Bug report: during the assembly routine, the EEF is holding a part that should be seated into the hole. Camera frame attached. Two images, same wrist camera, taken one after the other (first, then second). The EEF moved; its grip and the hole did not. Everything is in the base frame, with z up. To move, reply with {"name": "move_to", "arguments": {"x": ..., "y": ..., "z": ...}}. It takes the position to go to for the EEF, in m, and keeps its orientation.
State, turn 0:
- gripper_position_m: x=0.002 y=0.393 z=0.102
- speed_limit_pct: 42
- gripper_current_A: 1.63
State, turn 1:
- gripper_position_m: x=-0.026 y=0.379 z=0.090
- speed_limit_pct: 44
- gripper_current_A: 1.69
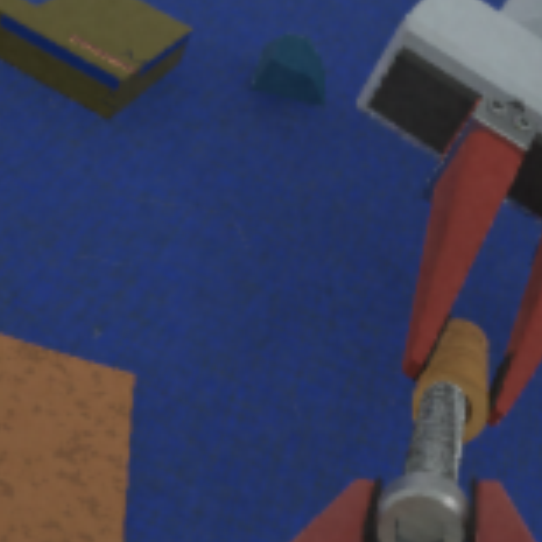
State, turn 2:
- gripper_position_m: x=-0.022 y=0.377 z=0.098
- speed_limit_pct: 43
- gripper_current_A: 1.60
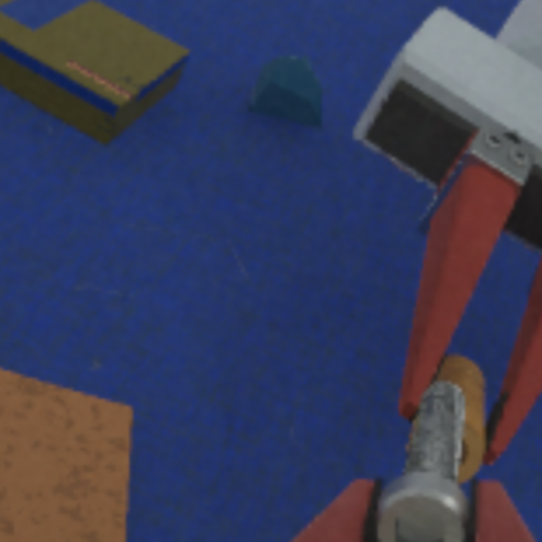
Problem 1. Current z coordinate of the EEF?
0.098
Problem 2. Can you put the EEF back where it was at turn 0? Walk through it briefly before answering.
Now at x=-0.022 y=0.377 z=0.098
Move by x=0.024 y=0.016 z=0.004
x: -0.022 + 0.024 = 0.002
y: 0.377 + 0.016 = 0.393
z: 0.098 + 0.004 = 0.102
=> {"name": "move_to", "arguments": {"x": 0.002, "y": 0.393, "z": 0.102}}
